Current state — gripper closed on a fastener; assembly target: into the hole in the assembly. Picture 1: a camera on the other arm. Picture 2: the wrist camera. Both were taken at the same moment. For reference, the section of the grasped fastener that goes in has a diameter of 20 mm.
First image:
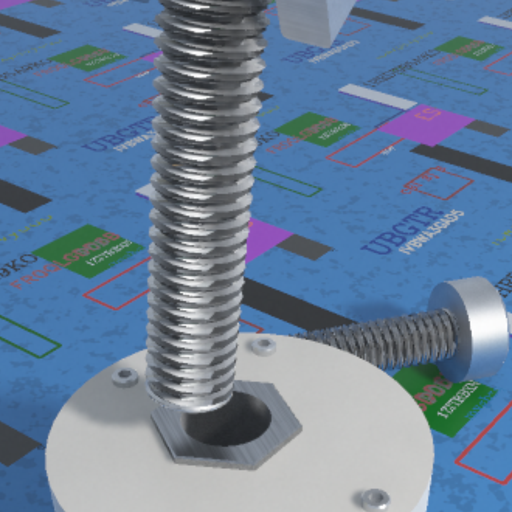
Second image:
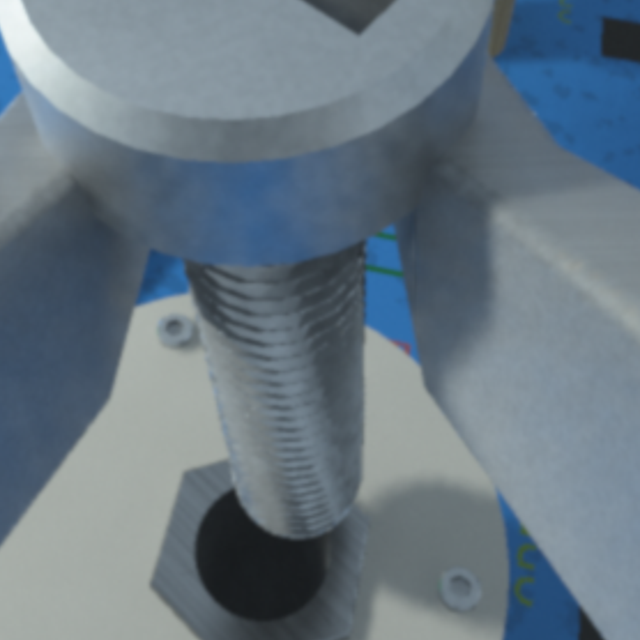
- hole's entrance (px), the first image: (226, 417)
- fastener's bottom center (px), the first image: (189, 390)
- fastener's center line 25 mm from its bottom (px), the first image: (195, 286)
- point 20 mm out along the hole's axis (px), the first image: (223, 344)
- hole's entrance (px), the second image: (262, 548)
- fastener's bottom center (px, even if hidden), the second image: (298, 473)
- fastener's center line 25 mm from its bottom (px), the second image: (291, 412)
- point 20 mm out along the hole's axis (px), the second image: (264, 493)
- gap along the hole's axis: 10.8 mm
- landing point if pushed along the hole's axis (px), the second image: (295, 503)
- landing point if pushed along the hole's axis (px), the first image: (191, 428)

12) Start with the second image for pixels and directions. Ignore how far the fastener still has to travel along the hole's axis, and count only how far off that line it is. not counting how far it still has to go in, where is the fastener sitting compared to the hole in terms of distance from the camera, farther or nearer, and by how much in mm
farther, 7.3 mm

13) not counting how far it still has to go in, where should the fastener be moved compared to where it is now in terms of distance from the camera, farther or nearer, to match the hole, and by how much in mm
nearer, 7.3 mm

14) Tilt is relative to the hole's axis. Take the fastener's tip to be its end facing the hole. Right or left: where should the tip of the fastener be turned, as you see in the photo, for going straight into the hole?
left

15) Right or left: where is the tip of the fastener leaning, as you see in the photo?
right

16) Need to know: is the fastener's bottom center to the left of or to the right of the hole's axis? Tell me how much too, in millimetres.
4.8 mm right

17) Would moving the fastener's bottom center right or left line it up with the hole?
left

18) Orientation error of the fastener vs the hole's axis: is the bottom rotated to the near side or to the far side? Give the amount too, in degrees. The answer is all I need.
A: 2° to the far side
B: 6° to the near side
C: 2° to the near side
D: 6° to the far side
D

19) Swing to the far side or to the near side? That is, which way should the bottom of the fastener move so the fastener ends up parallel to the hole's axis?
near side

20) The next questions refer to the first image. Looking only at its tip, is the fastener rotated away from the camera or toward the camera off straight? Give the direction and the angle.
Toward the camera, 3°

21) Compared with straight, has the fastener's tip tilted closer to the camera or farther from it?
Closer to the camera.

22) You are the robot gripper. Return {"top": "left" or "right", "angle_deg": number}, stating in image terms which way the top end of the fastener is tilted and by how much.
{"top": "right", "angle_deg": 6}

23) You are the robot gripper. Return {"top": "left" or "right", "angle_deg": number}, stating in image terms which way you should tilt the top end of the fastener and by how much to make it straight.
{"top": "left", "angle_deg": 6}
